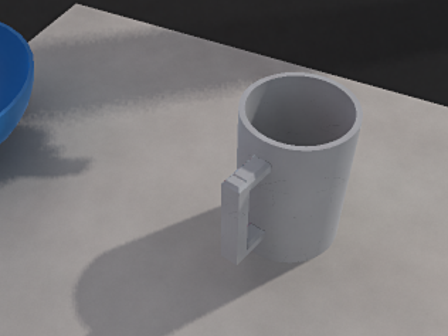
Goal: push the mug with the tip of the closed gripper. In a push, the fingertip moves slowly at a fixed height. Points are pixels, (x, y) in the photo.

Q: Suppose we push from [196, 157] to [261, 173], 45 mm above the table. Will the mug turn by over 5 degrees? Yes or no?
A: No
